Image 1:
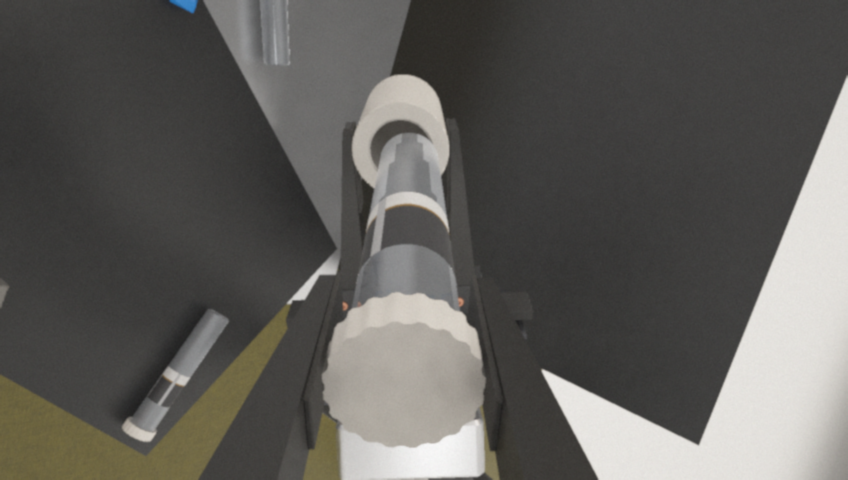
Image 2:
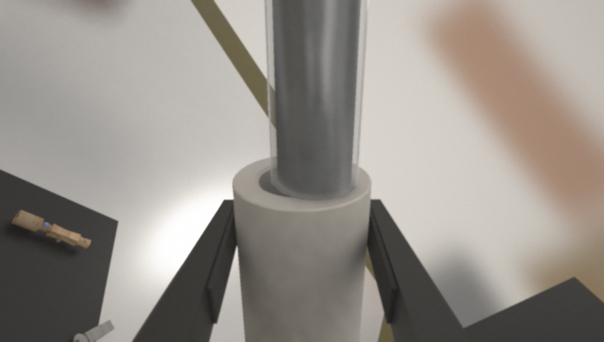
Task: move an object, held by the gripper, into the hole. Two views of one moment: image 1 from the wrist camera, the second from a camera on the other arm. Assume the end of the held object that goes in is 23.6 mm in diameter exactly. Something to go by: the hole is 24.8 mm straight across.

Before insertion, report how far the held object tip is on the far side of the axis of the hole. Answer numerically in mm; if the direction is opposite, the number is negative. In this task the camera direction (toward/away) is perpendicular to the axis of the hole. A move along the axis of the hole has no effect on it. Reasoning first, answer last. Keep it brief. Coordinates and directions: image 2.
Image 2: tip at (314, 182), hole at (301, 177)
Image 1: tip at (409, 160), hole at (400, 151)
Let g be the gap along the axis, d the offset away from image 2's camera, and s the offset to the right in image 2
s ≈ 3.4 mm
In image 2 it looks -1.5 mm out along the axis: 0.92 g + 0.4 d - 0.01 s = -1.5
In image 1 it looks 3.6 mm out along the axis: 0.29 g - 0.95 d - 0.1 s = 3.6
Solving: g = 0.2 mm, d = -4.1 mm
Answer: -4.1
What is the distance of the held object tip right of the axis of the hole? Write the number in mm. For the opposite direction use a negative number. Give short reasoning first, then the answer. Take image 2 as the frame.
Tip at (314, 182), hole at (301, 177)
Gap along the axis ≈ 0.1 mm
Pushed straight in, it lands at (314, 183)
Its miss has a component of 12.3 px right
Scale that way ≈ 3.57 px/mm
Offset = 12.3 / 3.57 = 3.4 mm
Answer: 3.4
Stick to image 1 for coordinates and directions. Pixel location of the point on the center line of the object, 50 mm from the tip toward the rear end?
(408, 208)
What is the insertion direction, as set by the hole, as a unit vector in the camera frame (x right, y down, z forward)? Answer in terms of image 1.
[-0.02, -0.45, 0.89]
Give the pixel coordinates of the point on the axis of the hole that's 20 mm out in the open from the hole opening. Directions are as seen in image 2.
(301, 107)
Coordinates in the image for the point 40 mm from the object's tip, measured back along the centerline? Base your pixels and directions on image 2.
(316, 25)
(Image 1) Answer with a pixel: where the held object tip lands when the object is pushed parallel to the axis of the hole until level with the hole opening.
(409, 160)
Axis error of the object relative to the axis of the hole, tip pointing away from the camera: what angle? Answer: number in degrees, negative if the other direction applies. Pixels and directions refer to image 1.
0
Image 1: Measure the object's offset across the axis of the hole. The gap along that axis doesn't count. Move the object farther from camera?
No
